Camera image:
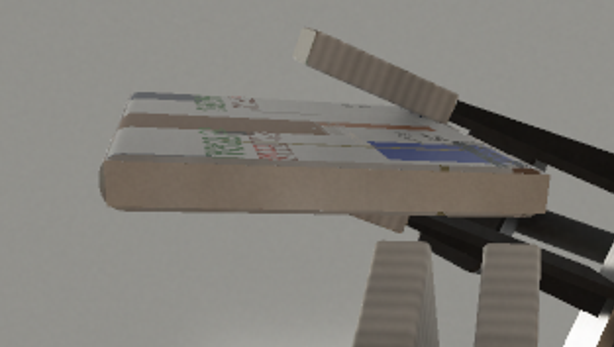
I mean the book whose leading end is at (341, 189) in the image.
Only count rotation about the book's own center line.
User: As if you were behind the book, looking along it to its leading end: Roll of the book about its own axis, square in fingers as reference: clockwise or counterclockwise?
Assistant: clockwise
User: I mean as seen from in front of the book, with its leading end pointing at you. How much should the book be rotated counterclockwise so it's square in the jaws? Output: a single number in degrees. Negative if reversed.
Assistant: -19.2
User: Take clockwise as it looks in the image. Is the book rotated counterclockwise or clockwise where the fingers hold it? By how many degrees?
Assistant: counterclockwise, 19.2°
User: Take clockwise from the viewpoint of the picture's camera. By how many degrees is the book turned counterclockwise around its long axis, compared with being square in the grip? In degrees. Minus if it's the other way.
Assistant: 19.2
